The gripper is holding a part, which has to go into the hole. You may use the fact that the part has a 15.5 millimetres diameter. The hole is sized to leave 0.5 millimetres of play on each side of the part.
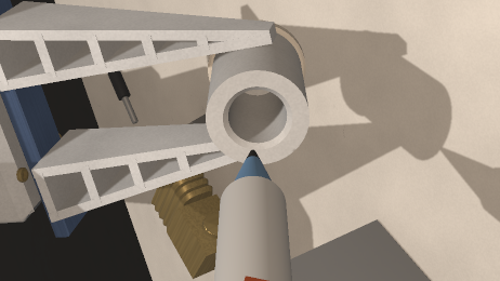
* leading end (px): (252, 152)
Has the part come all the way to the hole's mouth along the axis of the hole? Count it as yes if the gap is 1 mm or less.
no
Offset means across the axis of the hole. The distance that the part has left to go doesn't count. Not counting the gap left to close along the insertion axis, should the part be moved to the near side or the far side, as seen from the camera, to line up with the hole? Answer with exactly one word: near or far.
near
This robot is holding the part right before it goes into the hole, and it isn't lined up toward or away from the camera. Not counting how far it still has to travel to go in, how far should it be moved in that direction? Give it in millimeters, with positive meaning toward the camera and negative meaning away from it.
+5.1 mm
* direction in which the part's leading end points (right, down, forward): [0.00, -0.37, 0.93]
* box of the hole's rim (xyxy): [228, 91, 287, 145]
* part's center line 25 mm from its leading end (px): (253, 201)
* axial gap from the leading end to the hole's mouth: 10.3 mm
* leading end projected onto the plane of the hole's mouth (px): (252, 135)
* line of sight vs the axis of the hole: 25°
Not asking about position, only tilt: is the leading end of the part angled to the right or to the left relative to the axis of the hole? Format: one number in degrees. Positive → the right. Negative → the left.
0
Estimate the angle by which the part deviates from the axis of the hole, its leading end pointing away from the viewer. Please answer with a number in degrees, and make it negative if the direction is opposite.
0
